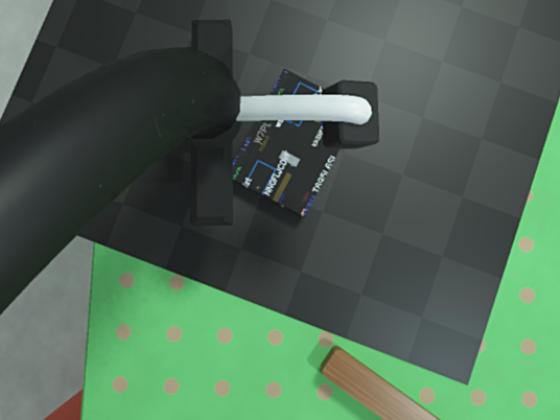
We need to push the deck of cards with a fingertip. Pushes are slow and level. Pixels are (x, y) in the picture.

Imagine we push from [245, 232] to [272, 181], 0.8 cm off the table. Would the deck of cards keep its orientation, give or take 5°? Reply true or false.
true
